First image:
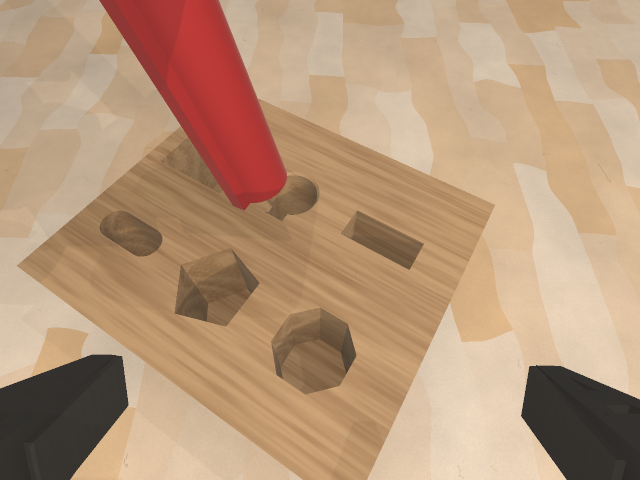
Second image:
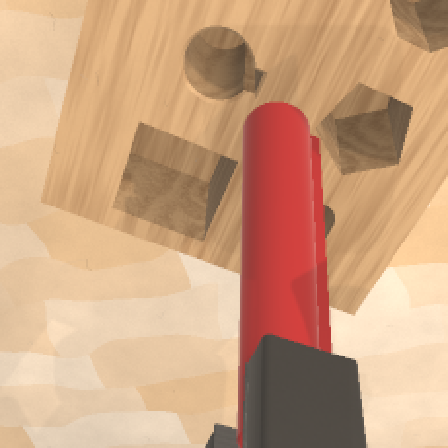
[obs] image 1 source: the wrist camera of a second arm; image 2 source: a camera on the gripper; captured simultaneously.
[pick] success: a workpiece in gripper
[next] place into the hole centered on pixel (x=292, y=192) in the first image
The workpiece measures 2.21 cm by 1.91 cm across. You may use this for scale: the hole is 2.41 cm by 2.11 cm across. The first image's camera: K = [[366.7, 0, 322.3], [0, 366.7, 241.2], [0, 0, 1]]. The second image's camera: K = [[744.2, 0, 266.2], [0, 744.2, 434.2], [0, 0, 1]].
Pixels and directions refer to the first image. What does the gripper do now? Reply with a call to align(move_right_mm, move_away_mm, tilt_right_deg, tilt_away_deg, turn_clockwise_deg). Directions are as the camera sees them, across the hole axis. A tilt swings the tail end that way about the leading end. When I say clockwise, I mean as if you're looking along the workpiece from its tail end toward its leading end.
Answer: align(11.5, 14.9, 11, -3, 2)
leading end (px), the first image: [260, 181]
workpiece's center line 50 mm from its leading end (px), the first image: [189, 38]
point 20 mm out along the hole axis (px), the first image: [289, 160]
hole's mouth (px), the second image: [218, 66]
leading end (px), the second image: [276, 130]
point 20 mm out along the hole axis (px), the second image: [214, 96]
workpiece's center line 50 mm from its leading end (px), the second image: [278, 260]
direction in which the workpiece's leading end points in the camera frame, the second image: [0.00, -0.87, 0.50]
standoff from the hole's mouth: 27.2 mm
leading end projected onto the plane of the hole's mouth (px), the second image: [276, 88]
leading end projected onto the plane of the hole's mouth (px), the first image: [269, 225]
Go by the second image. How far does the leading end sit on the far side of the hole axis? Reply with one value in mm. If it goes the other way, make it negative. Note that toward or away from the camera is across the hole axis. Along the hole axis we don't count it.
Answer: 5.1
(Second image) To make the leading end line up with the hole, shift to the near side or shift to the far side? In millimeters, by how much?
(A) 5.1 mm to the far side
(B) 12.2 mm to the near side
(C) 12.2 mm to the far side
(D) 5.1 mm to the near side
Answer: D
